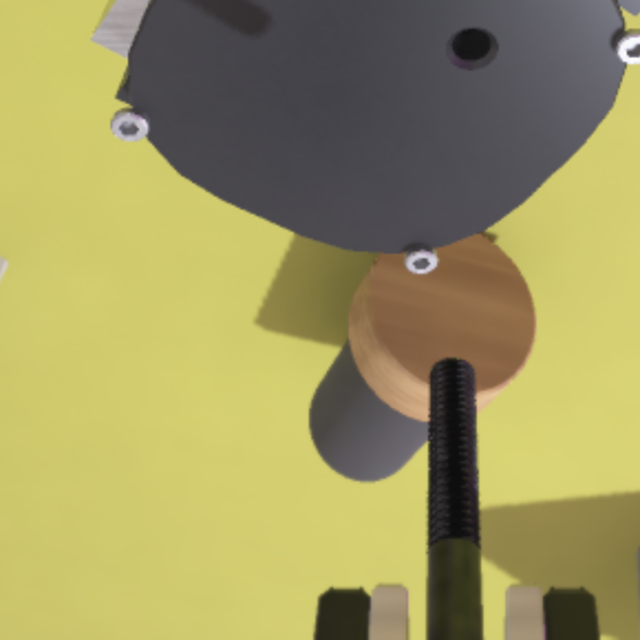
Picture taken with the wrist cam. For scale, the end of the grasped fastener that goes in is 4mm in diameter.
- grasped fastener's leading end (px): [452, 371]
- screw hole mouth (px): [472, 48]
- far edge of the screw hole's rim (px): [473, 64]
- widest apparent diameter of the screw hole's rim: 40 px
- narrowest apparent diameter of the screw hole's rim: 32 px
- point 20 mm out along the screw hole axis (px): [489, 178]
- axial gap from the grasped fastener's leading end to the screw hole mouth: 31 mm
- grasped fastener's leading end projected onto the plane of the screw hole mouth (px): [435, 130]
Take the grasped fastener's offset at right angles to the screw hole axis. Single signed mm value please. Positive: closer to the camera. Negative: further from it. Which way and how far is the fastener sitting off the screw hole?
-11
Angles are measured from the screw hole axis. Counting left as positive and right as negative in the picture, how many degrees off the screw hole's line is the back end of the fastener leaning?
3°
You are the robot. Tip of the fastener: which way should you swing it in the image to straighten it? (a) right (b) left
b
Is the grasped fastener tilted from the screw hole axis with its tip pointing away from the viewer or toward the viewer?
away
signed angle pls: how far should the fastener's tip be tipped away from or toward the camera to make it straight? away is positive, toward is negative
-4°
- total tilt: 5 deg
